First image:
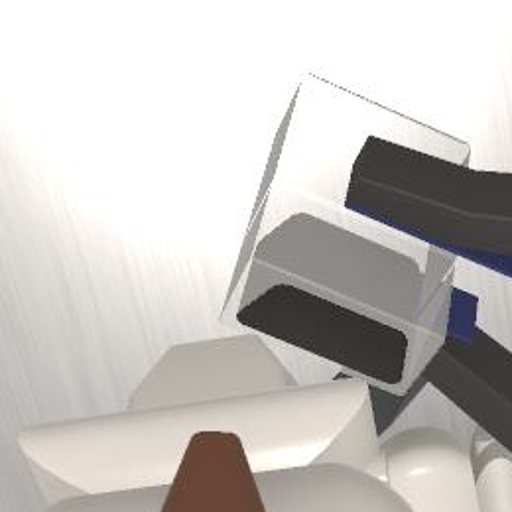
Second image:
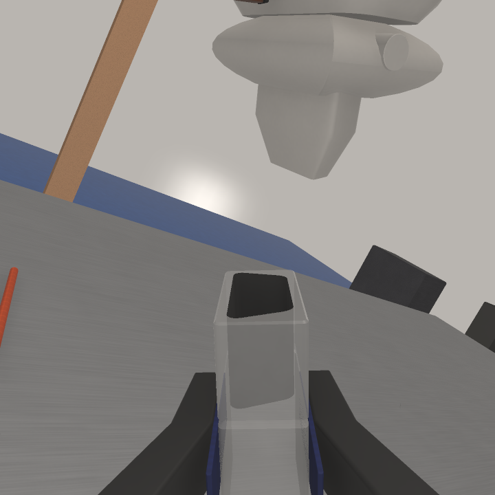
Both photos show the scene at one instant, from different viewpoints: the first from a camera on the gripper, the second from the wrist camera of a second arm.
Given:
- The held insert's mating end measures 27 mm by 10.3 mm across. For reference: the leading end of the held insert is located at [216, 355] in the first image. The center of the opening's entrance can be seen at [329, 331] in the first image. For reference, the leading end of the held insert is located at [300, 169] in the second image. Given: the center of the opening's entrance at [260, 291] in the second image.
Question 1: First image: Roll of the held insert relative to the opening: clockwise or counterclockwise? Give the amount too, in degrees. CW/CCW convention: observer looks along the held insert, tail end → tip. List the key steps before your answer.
Across its tip, its midline runs from [161, 363] to [273, 347]
Matched to the opening, that would run from [162, 340] to [270, 370]
So it's rolled about 32° counterclockwise
Final answer: counterclockwise, 32°
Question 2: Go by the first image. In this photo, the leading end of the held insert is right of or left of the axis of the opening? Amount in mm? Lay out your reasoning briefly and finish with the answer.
Tip at [216, 355], opening at [329, 331]
Gap along the axis ≈ 22.3 mm
Pushed straight in, it lands at [248, 247]
Its miss has a component of 99.5 px left
Scale that way ≈ 6.61 px/mm
Offset = 99.5 / 6.61 = 15.1 mm
Final answer: left, 15.1 mm
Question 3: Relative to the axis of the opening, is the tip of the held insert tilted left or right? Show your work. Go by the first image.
Tip at [216, 355]
10 mm back along its center line: [215, 407]
If it were straight, that would be at [200, 409]
The difference has a component of 13.9 px right
At about 7.64 px/mm, that's 13.9 / 7.64 = 1.8 mm
Its tail end leans asin(1.8 / 10) = 10° that way, so its tip points left
Final answer: left
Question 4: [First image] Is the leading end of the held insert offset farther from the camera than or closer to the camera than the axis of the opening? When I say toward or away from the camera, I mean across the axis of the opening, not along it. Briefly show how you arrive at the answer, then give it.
The first image: tip at [216, 355], opening at [329, 331]
The second image: tip at [300, 169], opening at [260, 291]
Let g be the gap along the axis, d the offset away from the first image's camera, and s the offset to the right in the first image
s ≈ -15.1 mm
In the first image it looks 6.3 mm out along the axis: 0.71 g + 0.7 d + 0.04 s = 6.3
In the second image it looks 26.5 mm out along the axis: 0.95 g - 0.06 d - 0.3 s = 26.5
Solving: g = 22.3 mm, d = -12.8 mm
Final answer: closer
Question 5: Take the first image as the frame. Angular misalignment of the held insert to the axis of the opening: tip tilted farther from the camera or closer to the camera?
farther
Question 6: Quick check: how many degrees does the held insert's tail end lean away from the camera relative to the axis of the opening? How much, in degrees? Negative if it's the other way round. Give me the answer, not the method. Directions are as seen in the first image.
-5
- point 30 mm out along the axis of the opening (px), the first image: [297, 481]
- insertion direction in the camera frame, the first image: [0.20, -0.77, 0.61]
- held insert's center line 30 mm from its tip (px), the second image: [320, 20]
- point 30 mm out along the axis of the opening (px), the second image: [256, 134]
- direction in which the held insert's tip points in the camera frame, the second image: [-0.09, 0.92, 0.37]
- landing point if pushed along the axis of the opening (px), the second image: [300, 267]
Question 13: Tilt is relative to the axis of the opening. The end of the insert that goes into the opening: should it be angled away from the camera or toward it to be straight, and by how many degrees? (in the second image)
Toward the camera, 9°
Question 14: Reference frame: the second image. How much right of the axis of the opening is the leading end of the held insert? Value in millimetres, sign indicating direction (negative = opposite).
8.7
